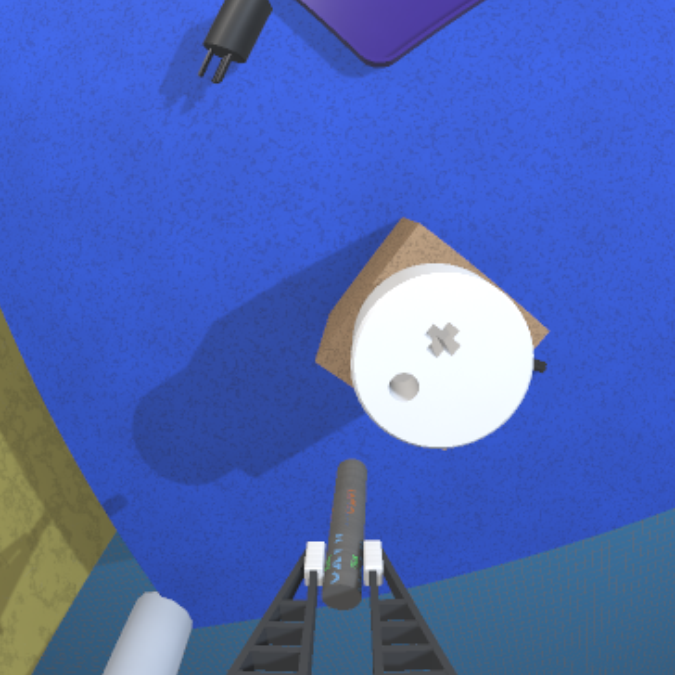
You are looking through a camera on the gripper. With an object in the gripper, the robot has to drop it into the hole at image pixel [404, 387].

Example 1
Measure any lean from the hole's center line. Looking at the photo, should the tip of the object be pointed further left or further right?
It should be pointed further left.
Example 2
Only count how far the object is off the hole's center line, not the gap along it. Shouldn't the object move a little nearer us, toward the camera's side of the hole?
Yes
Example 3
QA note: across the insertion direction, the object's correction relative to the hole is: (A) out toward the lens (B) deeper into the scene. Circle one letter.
A
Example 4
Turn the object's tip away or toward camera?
away
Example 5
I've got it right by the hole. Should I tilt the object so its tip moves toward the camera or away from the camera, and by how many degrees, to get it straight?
Tip away from the camera, 5°
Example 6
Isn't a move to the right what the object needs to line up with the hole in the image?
Yes
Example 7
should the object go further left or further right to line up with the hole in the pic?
further right
